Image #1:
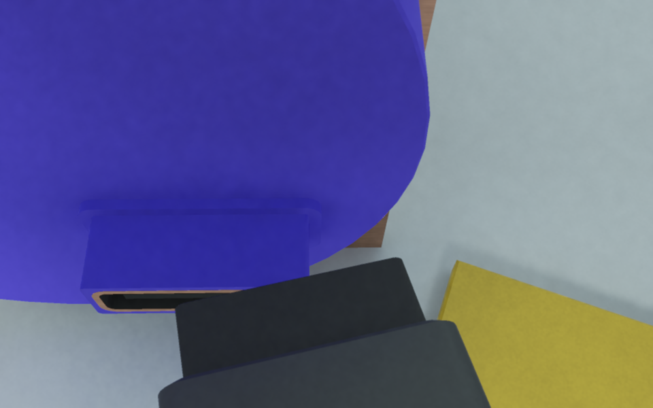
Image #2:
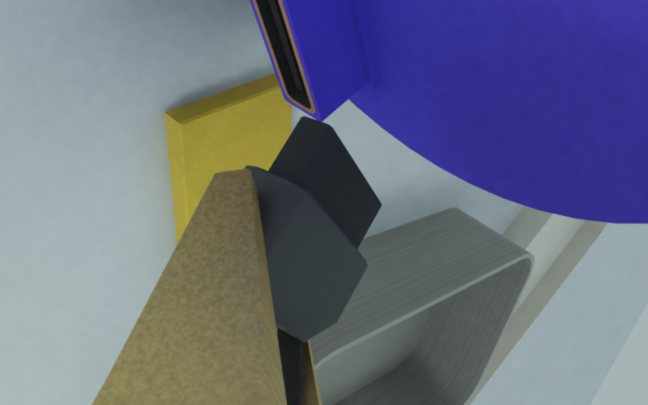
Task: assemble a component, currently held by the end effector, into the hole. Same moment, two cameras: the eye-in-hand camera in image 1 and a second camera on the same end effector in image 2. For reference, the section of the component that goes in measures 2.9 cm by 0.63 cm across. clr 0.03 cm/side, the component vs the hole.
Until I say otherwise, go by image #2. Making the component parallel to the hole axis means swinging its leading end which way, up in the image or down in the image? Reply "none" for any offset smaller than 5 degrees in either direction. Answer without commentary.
Down
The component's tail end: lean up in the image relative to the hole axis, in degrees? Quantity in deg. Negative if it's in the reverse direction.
-17
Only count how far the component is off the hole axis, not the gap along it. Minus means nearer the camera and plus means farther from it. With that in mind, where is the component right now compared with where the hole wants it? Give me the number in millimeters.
-1 mm
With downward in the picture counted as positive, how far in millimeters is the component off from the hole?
+23 mm
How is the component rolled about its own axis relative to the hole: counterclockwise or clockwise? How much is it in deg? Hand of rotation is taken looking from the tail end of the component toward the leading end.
Counterclockwise, 1 degree
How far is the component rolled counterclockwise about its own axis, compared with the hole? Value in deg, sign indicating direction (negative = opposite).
1
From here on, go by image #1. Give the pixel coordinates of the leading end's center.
[292, 292]
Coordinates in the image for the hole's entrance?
[199, 300]
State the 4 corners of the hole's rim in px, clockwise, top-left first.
[96, 293], [295, 291], [296, 307], [108, 309]
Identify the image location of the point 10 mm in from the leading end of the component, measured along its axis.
[309, 362]
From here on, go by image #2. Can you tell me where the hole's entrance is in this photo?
[280, 43]
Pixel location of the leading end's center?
[345, 164]
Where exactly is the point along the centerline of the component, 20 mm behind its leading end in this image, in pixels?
[287, 264]
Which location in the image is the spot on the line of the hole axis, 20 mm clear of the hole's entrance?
[192, 113]
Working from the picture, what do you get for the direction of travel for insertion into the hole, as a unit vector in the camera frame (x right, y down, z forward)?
[0.70, -0.64, 0.30]
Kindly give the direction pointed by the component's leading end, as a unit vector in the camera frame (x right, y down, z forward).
[0.49, -0.84, 0.23]
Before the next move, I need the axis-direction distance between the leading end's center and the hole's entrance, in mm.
6 mm
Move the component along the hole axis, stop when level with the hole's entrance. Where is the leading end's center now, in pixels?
[367, 144]
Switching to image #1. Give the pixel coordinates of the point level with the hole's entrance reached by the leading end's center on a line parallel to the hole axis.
[292, 252]
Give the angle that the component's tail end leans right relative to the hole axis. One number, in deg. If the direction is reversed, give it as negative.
11
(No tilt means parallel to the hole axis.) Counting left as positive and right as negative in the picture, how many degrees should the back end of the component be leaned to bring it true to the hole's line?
11°
